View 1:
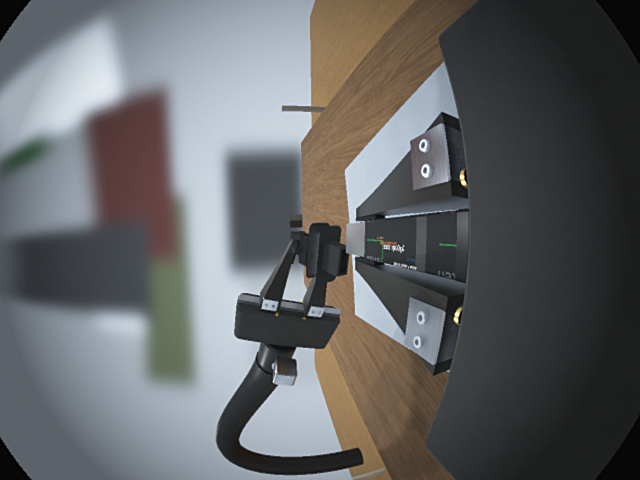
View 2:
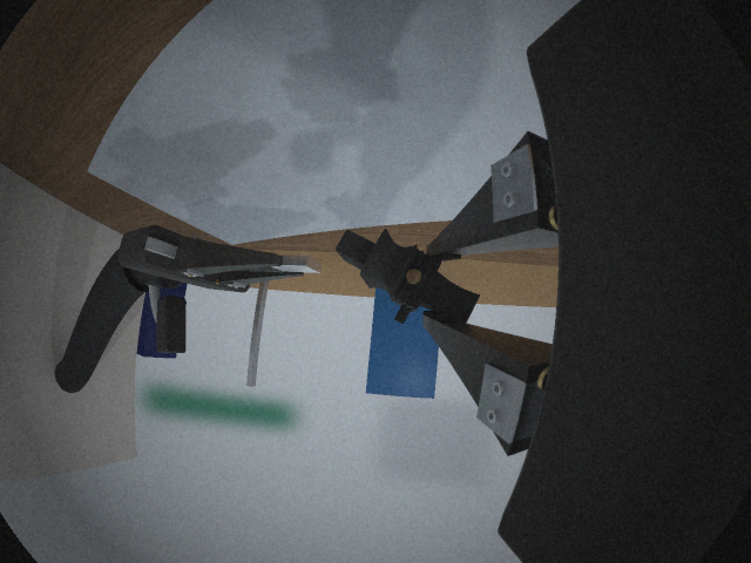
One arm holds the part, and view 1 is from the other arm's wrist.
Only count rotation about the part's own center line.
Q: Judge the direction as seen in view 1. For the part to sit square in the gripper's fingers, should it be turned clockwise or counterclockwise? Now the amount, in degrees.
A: Clockwise, 11°
